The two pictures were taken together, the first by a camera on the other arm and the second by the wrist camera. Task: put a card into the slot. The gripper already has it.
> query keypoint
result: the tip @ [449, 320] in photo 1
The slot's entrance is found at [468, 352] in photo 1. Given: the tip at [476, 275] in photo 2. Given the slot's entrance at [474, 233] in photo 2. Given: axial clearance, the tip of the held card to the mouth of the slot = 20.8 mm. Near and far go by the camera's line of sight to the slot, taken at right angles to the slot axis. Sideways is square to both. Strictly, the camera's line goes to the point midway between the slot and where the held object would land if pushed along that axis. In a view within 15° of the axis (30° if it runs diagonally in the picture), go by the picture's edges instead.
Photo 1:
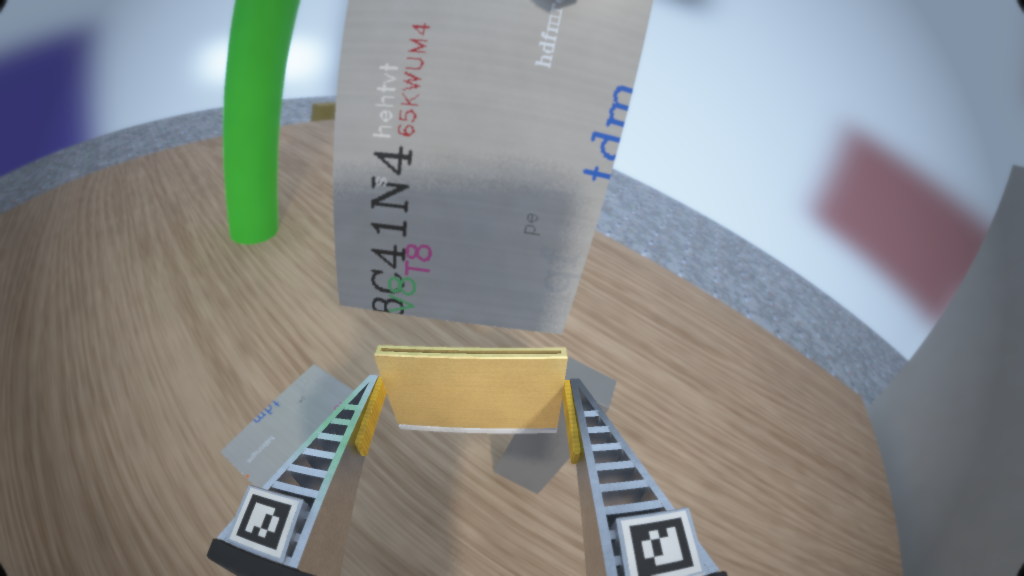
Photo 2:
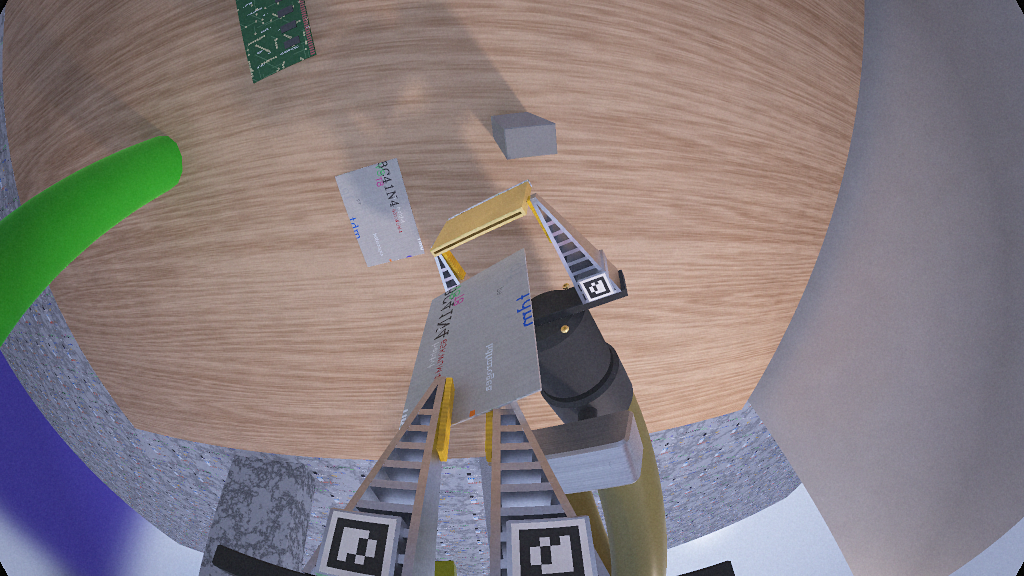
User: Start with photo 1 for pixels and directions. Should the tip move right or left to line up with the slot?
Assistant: right
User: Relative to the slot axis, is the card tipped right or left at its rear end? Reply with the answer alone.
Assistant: right
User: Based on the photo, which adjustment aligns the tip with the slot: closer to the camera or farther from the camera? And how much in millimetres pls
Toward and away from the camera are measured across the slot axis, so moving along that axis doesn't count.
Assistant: 11.1 mm farther
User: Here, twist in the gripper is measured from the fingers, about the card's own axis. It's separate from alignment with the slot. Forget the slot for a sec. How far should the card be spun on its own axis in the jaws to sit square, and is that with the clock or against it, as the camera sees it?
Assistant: 31 degrees with the clock
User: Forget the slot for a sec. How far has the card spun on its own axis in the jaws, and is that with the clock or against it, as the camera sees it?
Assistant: 31 degrees against the clock
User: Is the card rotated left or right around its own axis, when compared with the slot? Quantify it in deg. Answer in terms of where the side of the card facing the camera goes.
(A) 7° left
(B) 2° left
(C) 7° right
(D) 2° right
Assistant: D
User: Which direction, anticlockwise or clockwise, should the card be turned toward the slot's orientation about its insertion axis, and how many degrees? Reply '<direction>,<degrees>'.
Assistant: clockwise,2
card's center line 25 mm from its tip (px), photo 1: [461, 220]
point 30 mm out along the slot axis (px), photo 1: [460, 261]
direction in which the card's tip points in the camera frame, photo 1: [-0.18, 0.84, 0.51]
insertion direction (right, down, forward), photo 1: [0.00, 0.84, 0.54]
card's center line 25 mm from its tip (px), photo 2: [472, 304]
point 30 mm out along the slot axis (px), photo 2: [461, 267]
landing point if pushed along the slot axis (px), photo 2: [483, 252]
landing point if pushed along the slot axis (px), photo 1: [458, 381]
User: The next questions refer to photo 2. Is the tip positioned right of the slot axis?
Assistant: yes
